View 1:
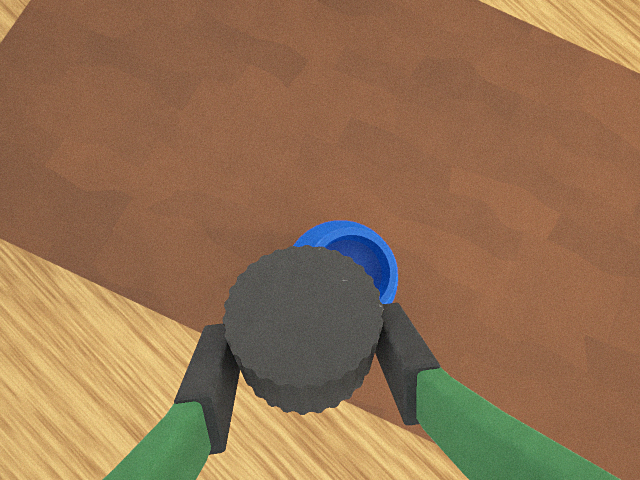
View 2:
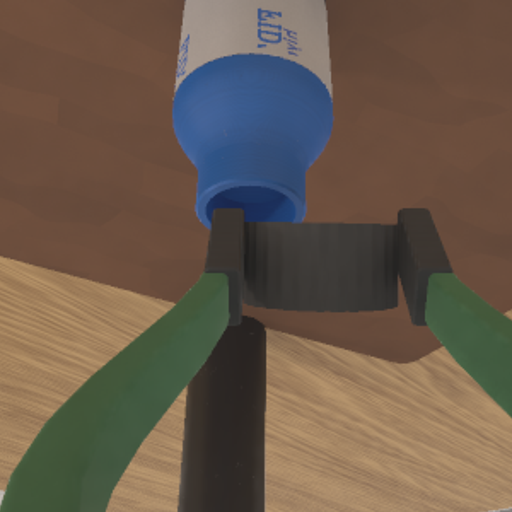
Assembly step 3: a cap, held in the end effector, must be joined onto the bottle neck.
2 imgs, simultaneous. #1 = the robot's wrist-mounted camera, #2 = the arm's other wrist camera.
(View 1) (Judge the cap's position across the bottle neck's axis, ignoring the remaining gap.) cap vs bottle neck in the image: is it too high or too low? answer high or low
low

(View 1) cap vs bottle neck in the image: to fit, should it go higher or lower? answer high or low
high

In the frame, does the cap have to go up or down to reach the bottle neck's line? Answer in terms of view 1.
It has to go up in the frame.

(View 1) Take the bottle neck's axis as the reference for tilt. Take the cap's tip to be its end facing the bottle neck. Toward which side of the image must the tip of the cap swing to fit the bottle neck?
Left

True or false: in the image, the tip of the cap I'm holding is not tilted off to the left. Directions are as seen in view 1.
True

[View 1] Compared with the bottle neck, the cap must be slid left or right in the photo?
Right

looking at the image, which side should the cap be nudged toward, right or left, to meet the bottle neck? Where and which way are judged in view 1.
right

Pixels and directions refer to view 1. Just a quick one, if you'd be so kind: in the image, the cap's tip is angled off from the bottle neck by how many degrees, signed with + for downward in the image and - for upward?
+33°

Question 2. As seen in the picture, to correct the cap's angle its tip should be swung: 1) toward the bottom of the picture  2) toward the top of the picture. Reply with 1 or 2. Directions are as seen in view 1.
2
